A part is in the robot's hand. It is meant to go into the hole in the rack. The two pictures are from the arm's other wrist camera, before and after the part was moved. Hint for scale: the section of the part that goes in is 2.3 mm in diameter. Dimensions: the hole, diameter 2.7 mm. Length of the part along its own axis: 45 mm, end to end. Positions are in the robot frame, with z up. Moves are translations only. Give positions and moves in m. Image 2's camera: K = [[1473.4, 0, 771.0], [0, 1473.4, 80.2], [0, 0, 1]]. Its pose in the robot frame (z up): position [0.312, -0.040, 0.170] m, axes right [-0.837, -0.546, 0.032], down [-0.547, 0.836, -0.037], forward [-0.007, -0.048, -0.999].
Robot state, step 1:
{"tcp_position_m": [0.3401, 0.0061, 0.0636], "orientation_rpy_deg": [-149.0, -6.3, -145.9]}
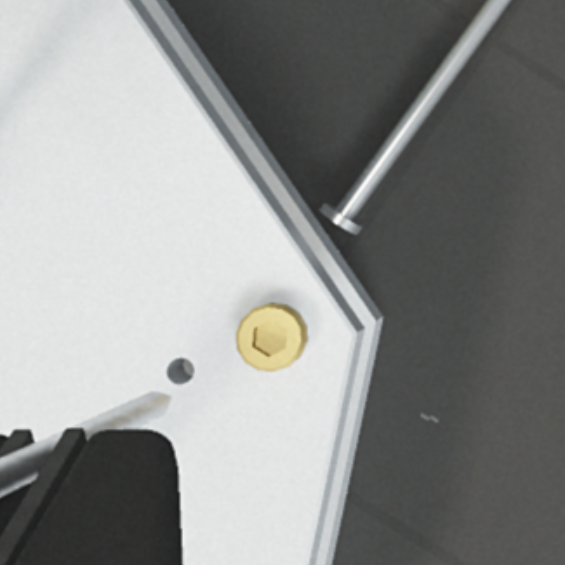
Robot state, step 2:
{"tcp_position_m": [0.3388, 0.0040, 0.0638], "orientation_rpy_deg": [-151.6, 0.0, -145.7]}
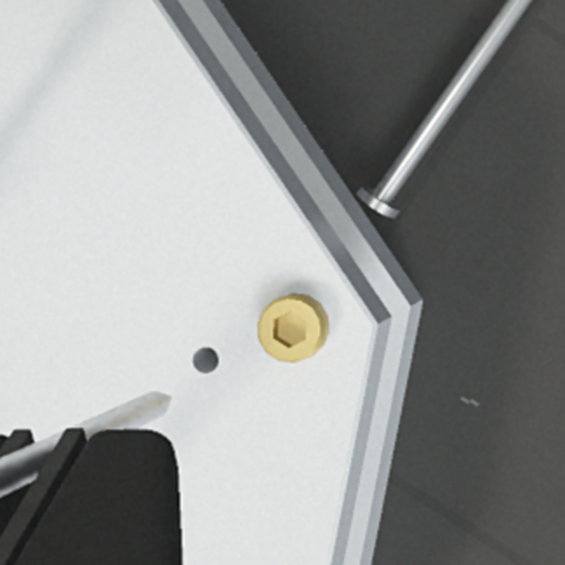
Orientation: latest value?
[-151.6, 0.0, -145.7]

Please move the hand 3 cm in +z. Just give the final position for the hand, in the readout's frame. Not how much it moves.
[0.3388, 0.0040, 0.0938]

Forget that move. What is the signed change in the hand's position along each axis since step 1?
[-0.0013, -0.0021, 0.0002]
